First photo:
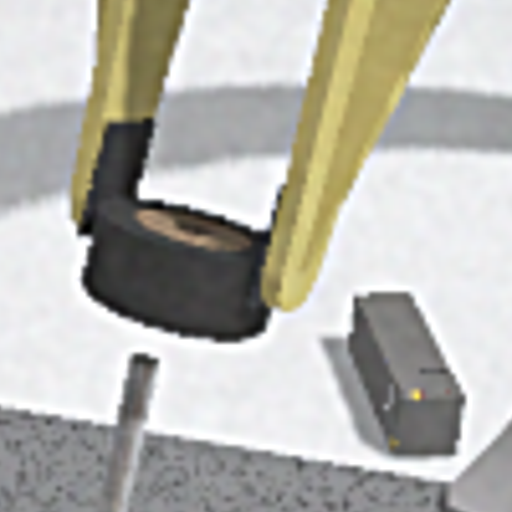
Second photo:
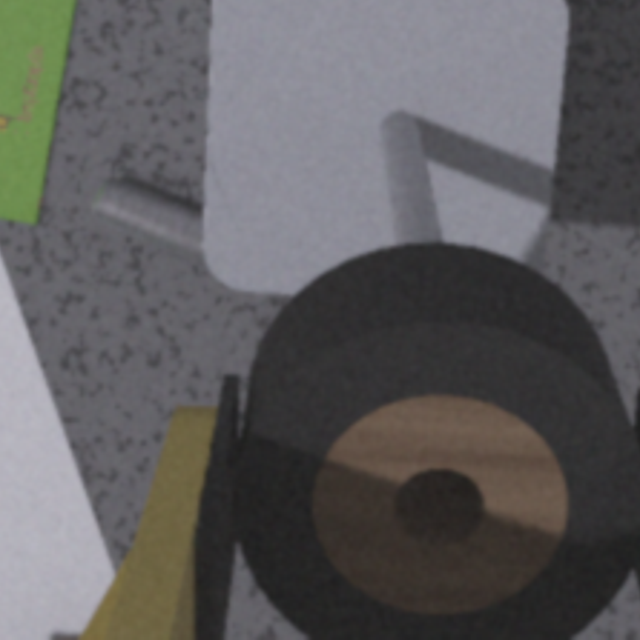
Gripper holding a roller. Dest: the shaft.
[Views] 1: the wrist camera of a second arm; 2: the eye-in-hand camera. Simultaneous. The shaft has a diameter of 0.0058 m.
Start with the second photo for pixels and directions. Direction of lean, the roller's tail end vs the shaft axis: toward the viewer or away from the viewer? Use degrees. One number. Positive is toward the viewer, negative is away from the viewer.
-2
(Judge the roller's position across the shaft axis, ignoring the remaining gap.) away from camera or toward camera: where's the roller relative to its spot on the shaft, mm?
away from camera, 4.6 mm
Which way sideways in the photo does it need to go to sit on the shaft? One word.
right
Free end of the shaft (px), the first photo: (144, 359)
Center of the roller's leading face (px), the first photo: (173, 306)
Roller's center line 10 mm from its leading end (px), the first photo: (186, 254)
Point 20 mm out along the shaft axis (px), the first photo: (167, 255)
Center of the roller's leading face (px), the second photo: (429, 404)
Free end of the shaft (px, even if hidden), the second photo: (431, 312)
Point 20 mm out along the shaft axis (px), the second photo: (449, 420)
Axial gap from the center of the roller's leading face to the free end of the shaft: 9.6 mm
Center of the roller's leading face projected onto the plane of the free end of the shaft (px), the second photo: (422, 353)
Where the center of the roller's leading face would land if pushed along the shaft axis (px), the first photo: (162, 355)
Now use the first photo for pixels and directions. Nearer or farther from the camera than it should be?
farther
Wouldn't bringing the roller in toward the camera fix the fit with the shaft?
Yes
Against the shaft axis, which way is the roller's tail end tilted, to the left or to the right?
Right
